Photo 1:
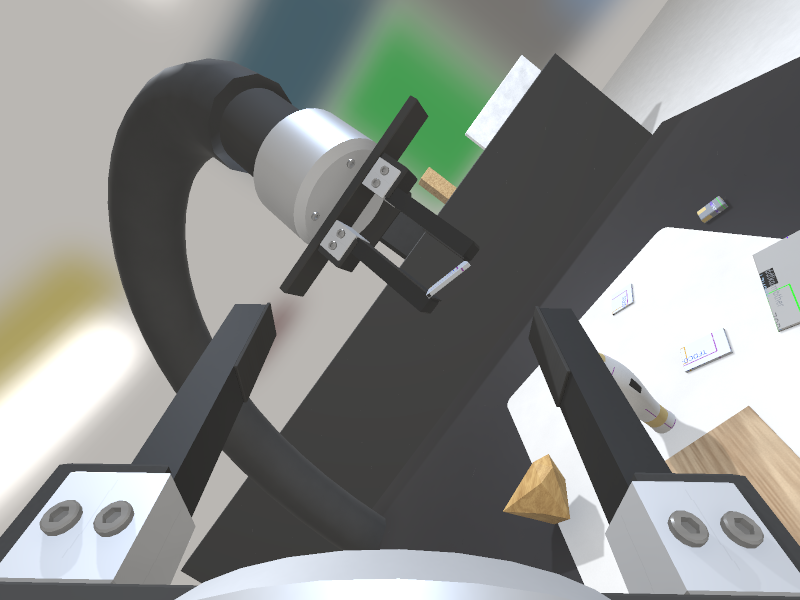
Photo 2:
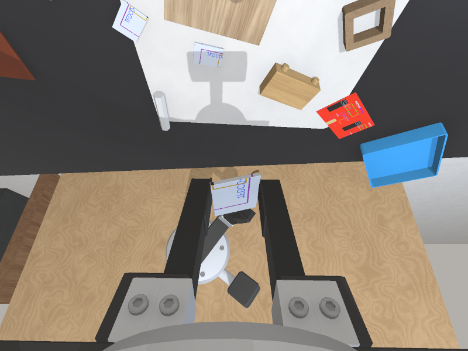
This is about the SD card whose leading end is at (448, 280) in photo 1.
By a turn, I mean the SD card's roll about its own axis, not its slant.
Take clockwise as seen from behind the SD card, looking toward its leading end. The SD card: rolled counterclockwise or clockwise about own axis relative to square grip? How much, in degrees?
15° counterclockwise
